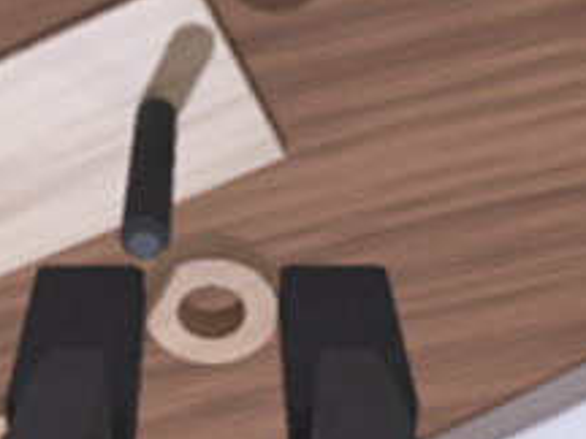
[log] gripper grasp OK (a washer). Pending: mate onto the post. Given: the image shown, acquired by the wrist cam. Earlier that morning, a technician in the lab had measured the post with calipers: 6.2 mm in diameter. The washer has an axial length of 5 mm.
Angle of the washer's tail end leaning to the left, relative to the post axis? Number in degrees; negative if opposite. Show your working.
Leading end at [211, 283]
10 mm back along its center line: [211, 347]
If it were straight, that would be at [211, 347]
The difference has a component of 0.0 px to the left
At about 10.38 px/mm, that's 0.0 / 10.38 = 0.0 mm
Its tail end leans asin(0.0 / 10) = 0° that way
Answer: 0
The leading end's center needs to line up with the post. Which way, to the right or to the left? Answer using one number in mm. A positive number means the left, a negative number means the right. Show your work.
Leading end at [211, 283], post at [144, 245]
Gap along the axis ≈ 12.4 mm
Pushed straight on, it lands at [211, 216]
Its miss has a component of 65.7 px to the right
Scale that way ≈ 8.65 px/mm
Offset = 65.7 / 8.65 = 7.6 mm
Answer: 7.6
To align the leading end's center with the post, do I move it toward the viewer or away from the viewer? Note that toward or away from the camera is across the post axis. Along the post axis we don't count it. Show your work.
Leading end at [211, 283], post at [144, 245]
Gap along the axis ≈ 12.4 mm
Pushed straight on, it lands at [211, 216]
Its miss has a component of 31.2 px toward the viewer
Scale that way ≈ 7.12 px/mm
Offset = 31.2 / 7.12 = 4.4 mm
Answer: Away
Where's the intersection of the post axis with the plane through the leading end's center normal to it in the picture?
[137, 313]
